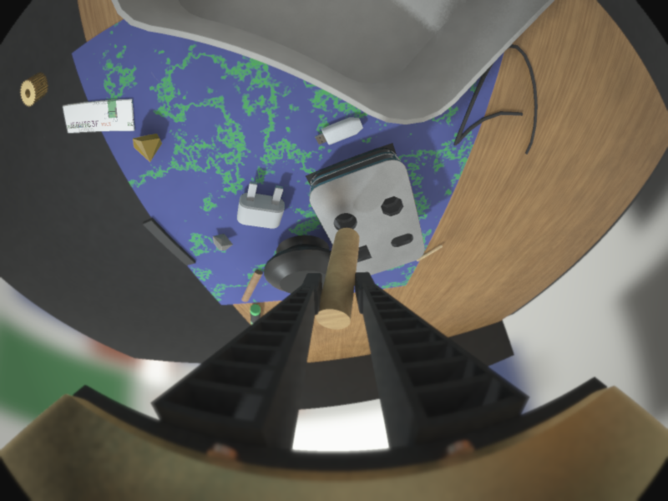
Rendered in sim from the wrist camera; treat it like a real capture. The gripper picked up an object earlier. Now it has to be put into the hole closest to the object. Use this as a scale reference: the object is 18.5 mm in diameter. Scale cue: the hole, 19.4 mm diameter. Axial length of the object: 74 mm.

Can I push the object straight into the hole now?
No. Swing the object's rear end 10° right and 4° away from the camera, pivoting on its tip. Move the object 0.8 mm away from the camera. Then push it straight in.
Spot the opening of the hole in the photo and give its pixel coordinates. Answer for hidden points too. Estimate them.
[345, 222]
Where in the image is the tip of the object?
[347, 238]
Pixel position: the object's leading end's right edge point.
[359, 237]
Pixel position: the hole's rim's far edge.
[346, 232]
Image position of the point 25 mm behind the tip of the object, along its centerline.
[343, 259]
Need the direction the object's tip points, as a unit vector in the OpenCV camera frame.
[0.14, -0.62, 0.77]
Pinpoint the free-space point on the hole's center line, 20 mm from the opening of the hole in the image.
[347, 238]
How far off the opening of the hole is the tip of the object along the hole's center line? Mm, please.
20.9 mm
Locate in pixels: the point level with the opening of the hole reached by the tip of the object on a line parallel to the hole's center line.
[345, 222]
